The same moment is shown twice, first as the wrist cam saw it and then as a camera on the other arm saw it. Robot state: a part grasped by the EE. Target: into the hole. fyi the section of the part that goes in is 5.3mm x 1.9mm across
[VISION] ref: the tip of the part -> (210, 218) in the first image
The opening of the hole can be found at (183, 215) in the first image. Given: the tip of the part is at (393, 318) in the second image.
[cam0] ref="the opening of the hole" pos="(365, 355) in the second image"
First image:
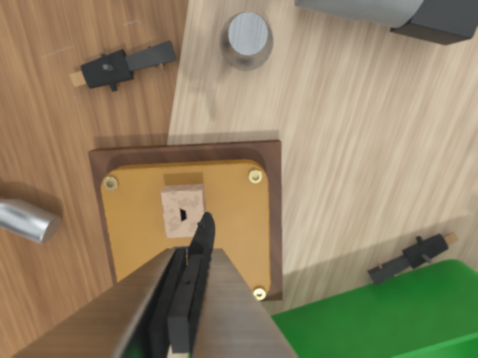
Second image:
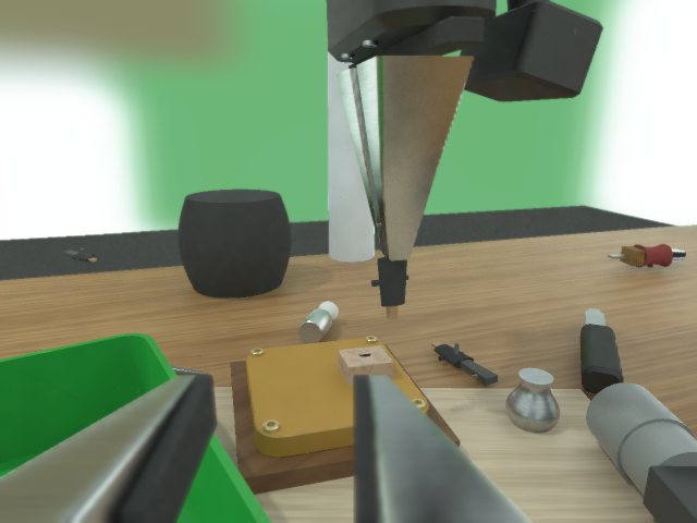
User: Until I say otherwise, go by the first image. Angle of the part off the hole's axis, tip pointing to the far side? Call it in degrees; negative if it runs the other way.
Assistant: -2
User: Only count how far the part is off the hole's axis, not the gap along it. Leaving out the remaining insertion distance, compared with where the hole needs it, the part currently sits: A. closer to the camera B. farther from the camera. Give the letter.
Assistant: A
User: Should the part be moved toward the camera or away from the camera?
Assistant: away from the camera
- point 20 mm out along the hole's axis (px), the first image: (172, 238)
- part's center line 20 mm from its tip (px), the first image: (201, 252)
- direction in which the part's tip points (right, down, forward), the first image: [0.04, -0.29, 0.96]
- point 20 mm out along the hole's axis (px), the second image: (366, 312)
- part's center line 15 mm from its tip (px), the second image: (392, 282)
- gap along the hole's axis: 22 mm
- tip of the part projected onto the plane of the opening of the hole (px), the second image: (391, 367)
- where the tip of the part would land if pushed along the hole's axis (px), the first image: (215, 196)
